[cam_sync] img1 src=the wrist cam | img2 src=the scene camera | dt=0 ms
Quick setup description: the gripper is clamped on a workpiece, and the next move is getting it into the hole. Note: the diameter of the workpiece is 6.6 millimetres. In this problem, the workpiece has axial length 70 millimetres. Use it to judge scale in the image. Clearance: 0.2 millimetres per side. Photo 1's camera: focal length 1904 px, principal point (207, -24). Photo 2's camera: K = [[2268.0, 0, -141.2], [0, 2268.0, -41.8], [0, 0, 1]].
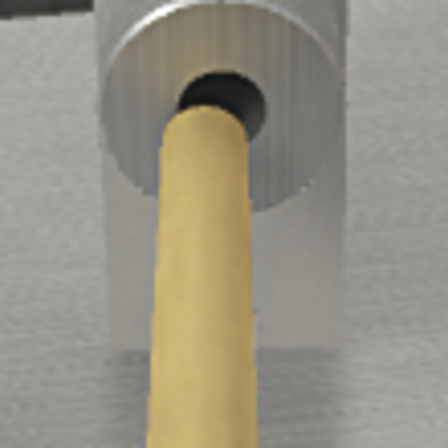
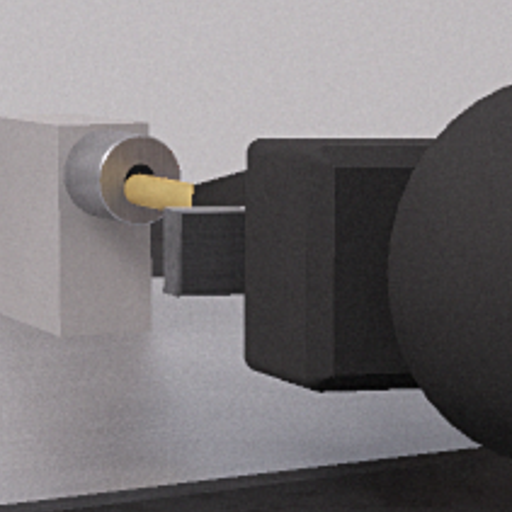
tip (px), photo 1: (204, 142)
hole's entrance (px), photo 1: (221, 110)
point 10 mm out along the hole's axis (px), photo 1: (222, 174)
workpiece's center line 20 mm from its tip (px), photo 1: (203, 283)
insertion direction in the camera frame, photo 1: [0.00, -0.40, 0.92]
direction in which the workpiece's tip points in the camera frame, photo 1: [0.00, -0.40, 0.92]
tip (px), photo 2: (137, 189)
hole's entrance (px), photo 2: (140, 180)
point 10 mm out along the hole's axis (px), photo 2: (159, 183)
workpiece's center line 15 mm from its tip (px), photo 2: (166, 194)
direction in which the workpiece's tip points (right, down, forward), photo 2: [-0.29, 0.02, 0.96]
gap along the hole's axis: 2 mm
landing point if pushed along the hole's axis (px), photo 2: (134, 188)
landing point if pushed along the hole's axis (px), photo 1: (204, 131)
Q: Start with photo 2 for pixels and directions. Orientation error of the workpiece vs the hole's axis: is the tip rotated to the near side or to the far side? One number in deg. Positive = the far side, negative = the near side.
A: 0
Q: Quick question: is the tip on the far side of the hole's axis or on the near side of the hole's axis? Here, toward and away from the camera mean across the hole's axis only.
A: near side
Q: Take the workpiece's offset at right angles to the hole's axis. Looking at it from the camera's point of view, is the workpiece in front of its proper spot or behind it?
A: front
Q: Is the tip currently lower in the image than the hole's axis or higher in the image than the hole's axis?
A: lower
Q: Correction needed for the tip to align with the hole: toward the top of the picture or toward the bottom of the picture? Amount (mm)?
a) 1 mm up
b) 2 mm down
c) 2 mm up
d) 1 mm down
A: c
